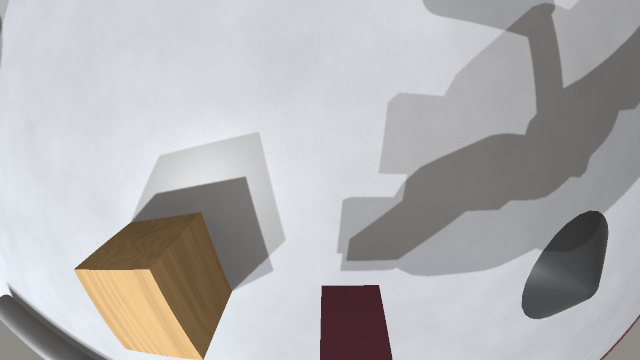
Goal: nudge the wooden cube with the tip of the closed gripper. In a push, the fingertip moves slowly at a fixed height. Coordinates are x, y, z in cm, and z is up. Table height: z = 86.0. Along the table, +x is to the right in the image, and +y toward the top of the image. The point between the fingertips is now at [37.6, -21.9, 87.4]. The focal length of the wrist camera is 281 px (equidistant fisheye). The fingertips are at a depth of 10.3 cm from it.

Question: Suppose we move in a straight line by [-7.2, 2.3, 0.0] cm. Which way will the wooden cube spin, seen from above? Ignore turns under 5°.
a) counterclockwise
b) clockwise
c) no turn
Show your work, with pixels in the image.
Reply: The push goes from [349, 290] to [166, 233].
In the image, it goes mostly left.
The center of mass is at [158, 284]. Projected to the push's height, it's at [166, 274].
The push's line passes above the center of mass.
Pushing left, above the center of mass, turns it counterclockwise.
Answer: a
